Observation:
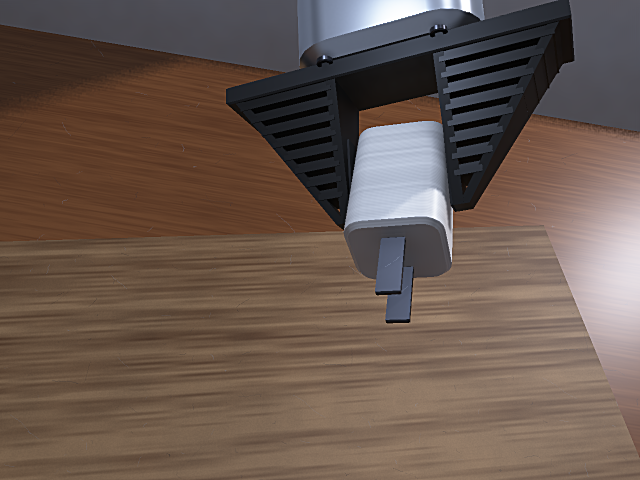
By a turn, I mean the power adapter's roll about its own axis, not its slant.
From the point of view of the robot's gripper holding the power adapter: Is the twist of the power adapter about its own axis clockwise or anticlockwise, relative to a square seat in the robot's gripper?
Anticlockwise
